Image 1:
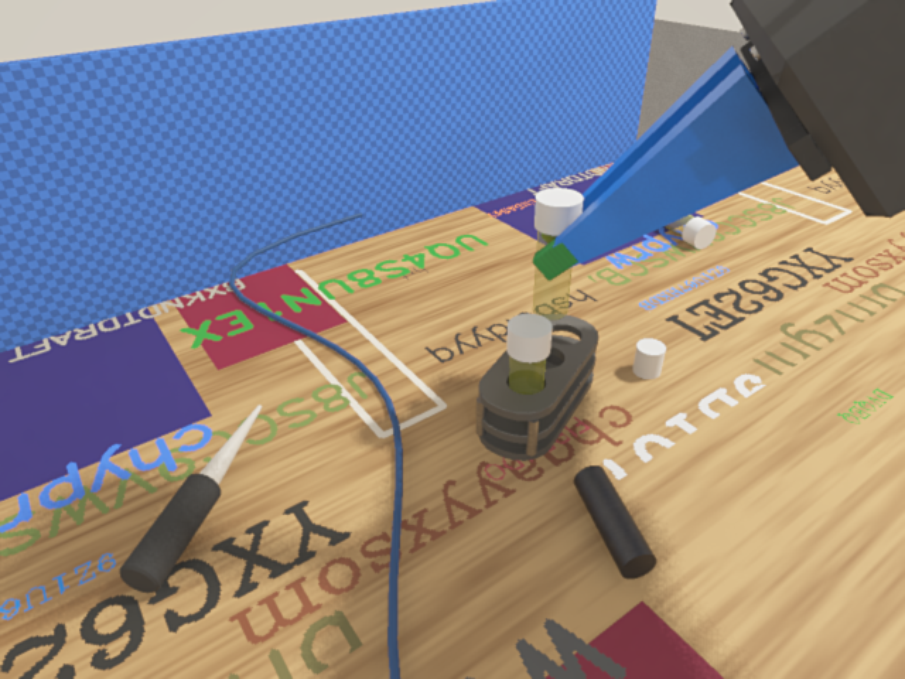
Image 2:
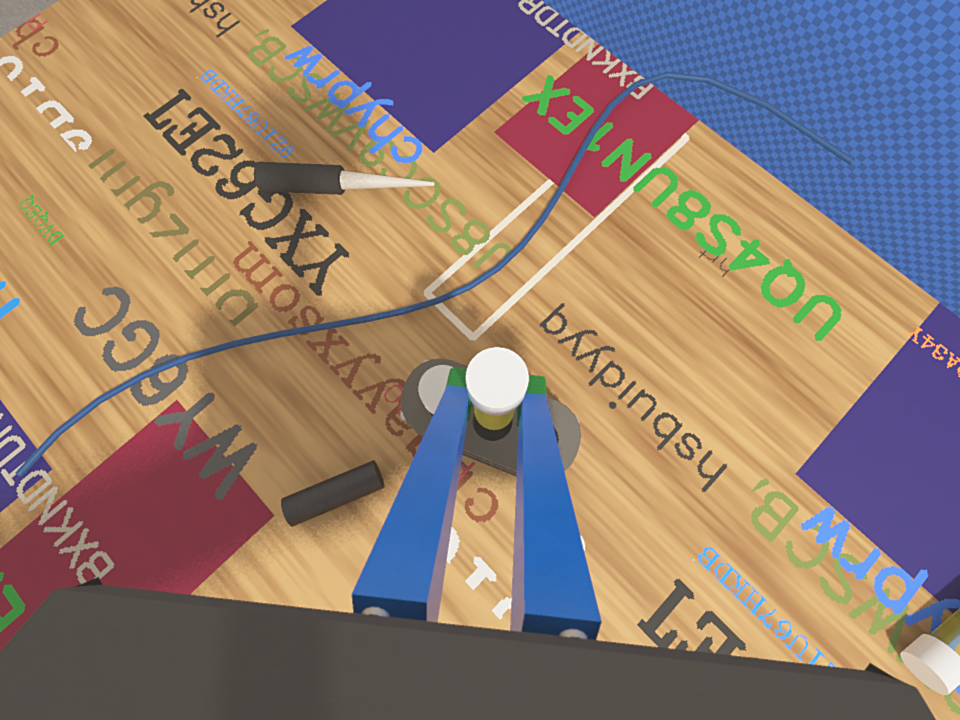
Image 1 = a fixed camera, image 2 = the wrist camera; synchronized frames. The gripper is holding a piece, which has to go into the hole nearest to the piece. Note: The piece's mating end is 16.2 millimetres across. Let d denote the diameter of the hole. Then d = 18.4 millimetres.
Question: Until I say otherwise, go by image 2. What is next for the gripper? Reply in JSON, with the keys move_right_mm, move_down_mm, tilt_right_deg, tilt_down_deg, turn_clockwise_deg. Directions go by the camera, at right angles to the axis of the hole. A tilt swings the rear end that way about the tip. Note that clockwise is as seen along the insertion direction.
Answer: {"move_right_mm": -0.3, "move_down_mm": 0.0, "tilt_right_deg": 0, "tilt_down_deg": 0, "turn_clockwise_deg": 0}
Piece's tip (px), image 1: [549, 311]
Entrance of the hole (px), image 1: [546, 356]
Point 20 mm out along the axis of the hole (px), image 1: [548, 323]
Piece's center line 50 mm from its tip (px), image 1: [558, 212]
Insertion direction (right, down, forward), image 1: [0.02, 0.82, 0.58]
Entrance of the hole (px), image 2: [492, 420]
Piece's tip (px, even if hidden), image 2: [494, 410]
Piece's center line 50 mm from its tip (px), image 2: [496, 382]
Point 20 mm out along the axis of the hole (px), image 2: [493, 413]
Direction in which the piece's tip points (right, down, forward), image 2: [0.01, 0.27, 0.96]
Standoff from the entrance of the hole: 26.0 mm
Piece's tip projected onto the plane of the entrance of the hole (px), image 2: [493, 420]
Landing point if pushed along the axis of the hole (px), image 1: [546, 356]
